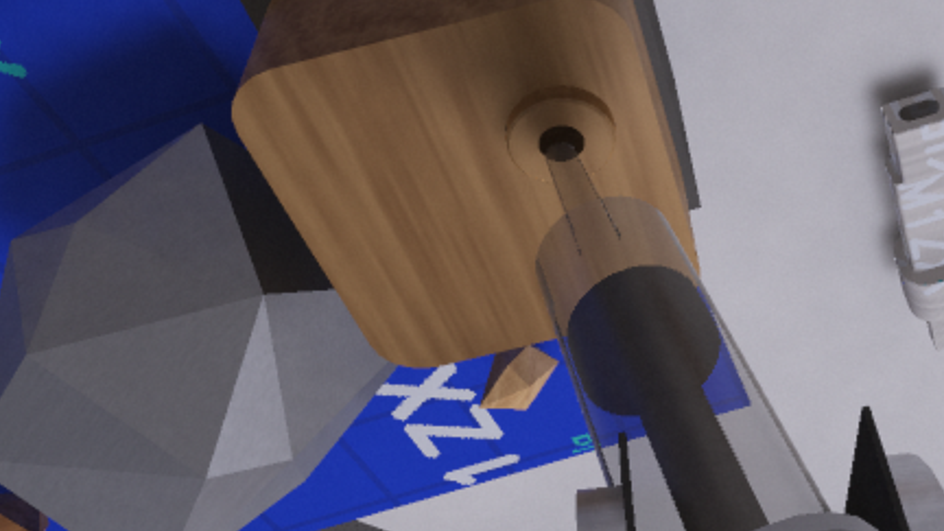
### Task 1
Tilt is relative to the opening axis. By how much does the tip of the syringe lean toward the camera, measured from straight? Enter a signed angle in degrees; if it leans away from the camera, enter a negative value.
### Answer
-9°
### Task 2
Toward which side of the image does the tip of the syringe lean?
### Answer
Left
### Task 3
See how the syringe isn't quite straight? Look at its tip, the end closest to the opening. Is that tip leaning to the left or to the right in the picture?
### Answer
Left
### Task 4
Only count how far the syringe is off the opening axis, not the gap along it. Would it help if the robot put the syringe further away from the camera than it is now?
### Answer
No
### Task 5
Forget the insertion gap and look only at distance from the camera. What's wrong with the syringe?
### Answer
Too far from the camera.
